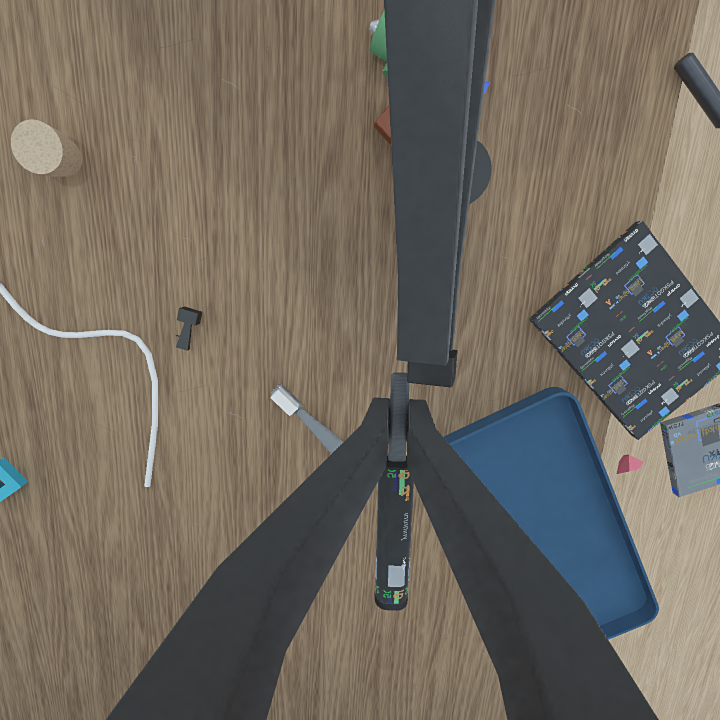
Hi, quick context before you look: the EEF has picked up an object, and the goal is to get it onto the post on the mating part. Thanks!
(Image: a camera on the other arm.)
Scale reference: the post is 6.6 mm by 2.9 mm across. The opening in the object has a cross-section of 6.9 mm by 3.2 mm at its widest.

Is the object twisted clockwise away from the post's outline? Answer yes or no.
Yes
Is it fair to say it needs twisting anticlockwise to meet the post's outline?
Yes
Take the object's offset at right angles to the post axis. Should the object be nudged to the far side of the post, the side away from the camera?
Yes
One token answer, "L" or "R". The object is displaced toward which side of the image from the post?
R
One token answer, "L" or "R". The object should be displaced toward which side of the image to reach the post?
L
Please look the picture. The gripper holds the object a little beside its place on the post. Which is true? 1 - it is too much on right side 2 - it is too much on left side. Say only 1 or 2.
1
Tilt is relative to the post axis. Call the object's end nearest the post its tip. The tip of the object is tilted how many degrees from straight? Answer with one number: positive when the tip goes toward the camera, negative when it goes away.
+3°
